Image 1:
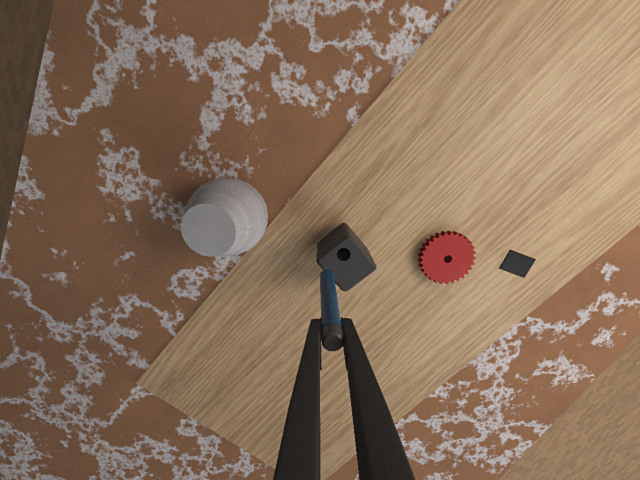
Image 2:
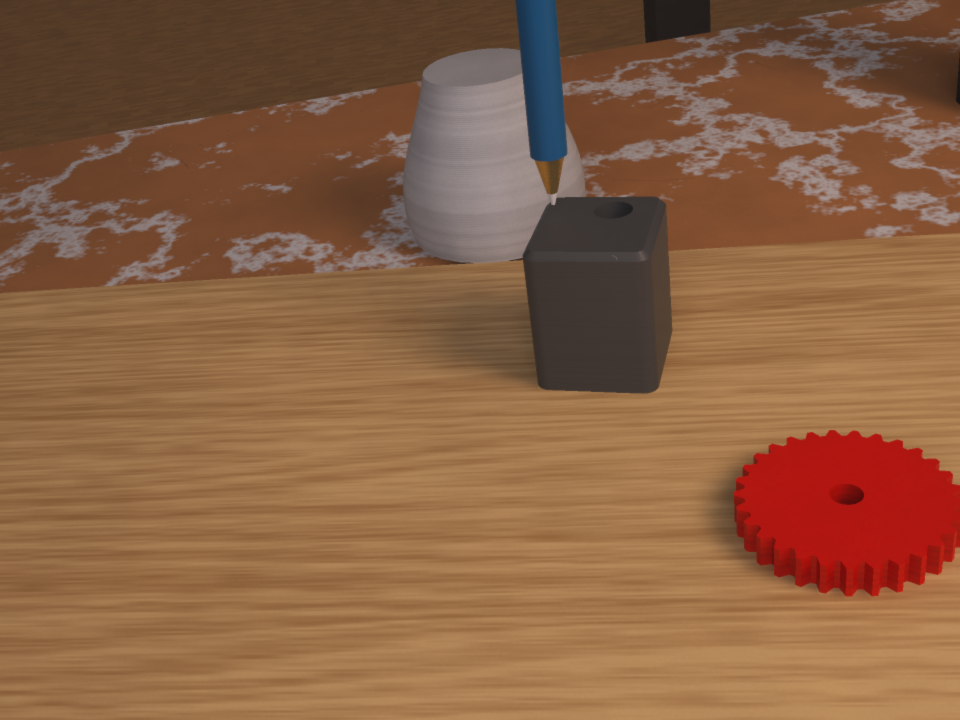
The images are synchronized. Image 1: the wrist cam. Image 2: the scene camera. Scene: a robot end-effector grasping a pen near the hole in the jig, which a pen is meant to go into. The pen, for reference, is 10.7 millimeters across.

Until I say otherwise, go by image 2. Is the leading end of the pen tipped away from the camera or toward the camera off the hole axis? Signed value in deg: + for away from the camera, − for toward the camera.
0

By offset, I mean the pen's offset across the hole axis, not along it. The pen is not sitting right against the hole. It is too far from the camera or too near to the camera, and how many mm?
Too far from the camera, by 4.6 mm.

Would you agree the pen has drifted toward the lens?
No

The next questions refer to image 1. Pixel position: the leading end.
(326, 268)

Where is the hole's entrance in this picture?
(343, 254)

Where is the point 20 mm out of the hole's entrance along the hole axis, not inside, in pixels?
(345, 263)

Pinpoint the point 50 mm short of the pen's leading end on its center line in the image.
(328, 297)

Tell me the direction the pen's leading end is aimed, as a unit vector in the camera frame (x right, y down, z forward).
[-0.01, -0.28, 0.96]

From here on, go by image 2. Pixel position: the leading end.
(553, 204)

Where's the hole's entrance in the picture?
(613, 209)

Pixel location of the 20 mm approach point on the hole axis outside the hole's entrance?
(608, 144)

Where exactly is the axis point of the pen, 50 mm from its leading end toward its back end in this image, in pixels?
(538, 35)

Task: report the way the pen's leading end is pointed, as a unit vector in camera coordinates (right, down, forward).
[0.11, 0.84, 0.53]

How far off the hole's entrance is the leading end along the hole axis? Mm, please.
1.5 mm

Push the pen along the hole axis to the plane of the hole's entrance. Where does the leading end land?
(553, 209)

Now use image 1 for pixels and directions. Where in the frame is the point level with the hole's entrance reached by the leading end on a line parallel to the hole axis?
(326, 267)
